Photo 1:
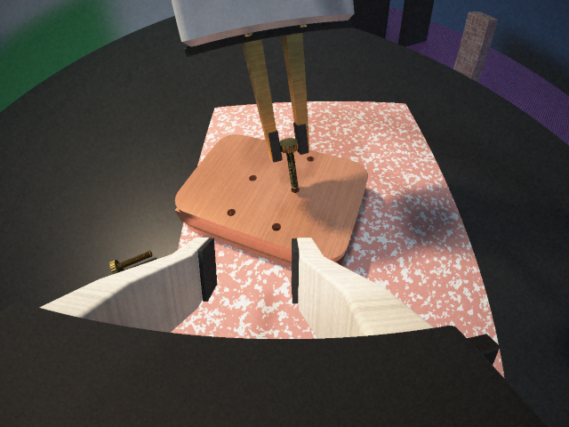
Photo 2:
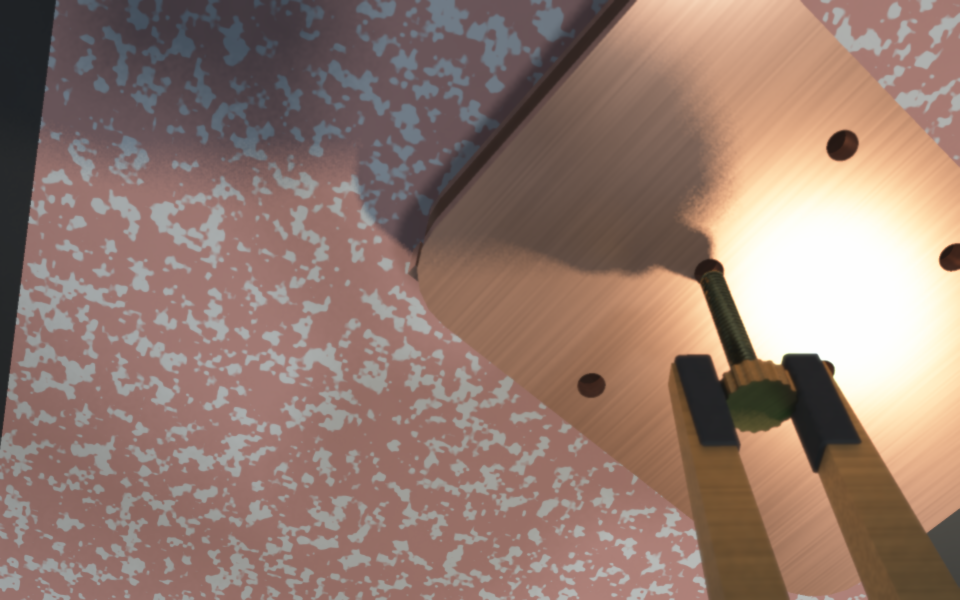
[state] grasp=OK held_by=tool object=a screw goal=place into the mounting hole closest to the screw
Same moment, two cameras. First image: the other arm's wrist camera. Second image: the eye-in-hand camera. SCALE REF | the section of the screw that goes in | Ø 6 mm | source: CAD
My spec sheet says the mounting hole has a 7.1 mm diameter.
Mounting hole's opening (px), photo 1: (295, 189)
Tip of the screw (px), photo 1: (294, 186)
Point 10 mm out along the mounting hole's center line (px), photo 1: (295, 181)
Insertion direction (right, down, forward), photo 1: [0.05, 0.59, 0.81]
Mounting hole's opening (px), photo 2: (709, 272)
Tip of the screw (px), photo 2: (712, 280)
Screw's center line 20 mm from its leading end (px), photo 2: (733, 335)
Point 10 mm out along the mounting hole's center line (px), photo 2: (720, 289)
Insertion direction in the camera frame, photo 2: [0.01, -0.39, 0.92]
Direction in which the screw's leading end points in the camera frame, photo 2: [0.00, -0.60, 0.80]
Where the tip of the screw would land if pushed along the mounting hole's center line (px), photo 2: (709, 275)
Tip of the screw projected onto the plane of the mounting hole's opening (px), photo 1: (294, 189)
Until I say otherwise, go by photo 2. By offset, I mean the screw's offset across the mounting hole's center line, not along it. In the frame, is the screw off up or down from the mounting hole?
down
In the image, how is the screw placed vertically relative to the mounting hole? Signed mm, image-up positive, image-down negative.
-0.7 mm
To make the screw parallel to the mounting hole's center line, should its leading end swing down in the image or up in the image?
Down
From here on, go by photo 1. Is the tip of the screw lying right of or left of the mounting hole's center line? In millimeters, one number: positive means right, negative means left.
-0.3
